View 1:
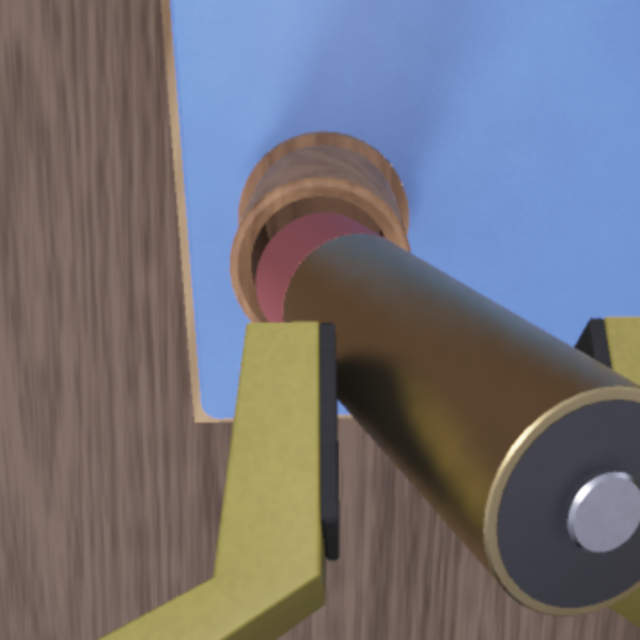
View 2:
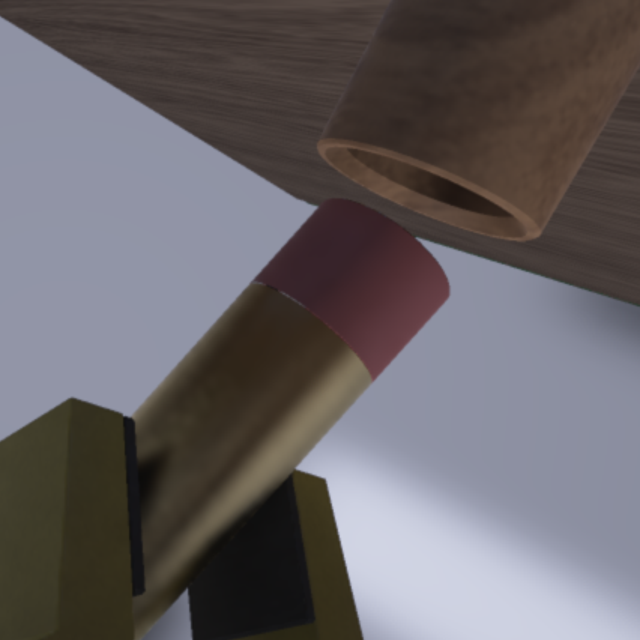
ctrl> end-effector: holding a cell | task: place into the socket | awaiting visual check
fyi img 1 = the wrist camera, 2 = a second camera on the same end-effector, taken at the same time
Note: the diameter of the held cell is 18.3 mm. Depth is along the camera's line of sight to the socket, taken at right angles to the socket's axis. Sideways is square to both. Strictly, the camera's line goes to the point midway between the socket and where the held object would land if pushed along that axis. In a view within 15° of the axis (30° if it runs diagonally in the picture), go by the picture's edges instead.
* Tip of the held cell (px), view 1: (320, 277)
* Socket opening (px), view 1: (320, 268)
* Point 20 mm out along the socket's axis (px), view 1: (318, 311)
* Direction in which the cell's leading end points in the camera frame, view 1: [-0.33, -0.23, 0.92]
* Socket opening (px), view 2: (421, 193)
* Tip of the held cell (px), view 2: (384, 249)
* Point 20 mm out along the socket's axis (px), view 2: (336, 346)
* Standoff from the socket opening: 7.4 mm
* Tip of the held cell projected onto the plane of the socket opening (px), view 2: (416, 191)
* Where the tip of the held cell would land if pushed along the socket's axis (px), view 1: (320, 263)

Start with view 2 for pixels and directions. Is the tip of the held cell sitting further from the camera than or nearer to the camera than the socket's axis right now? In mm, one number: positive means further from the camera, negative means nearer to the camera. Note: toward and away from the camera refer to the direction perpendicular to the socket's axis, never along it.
0.5

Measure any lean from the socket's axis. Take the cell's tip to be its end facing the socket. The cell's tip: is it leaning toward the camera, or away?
away

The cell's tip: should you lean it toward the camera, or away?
toward

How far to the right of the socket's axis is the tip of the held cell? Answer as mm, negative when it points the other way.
-0.6

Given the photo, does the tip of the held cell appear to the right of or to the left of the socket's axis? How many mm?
Left, 0.6 mm

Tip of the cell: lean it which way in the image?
Left

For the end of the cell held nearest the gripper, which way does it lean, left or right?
left
